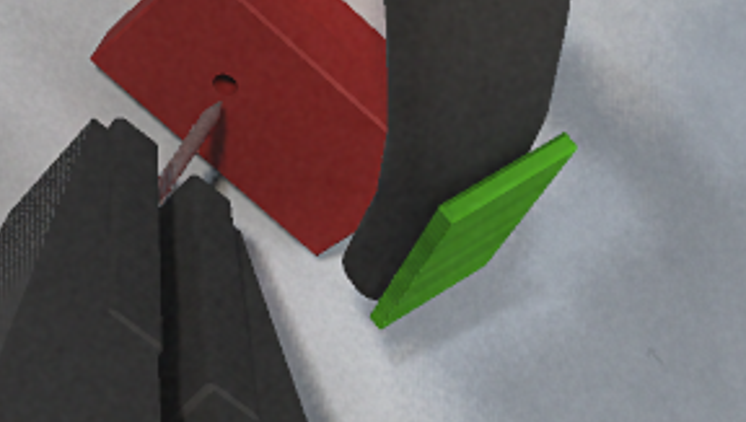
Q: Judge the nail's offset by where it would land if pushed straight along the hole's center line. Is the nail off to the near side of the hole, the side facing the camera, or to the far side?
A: far

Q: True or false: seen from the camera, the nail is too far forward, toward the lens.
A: False

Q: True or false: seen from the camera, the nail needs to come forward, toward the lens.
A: True

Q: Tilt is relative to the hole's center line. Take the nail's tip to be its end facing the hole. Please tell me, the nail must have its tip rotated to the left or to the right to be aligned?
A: To the left.

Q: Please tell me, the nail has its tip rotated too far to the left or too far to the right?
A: Too far to the right.

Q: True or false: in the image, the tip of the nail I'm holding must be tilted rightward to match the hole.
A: False

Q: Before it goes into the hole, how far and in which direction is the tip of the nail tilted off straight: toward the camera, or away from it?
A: 2° away from the camera
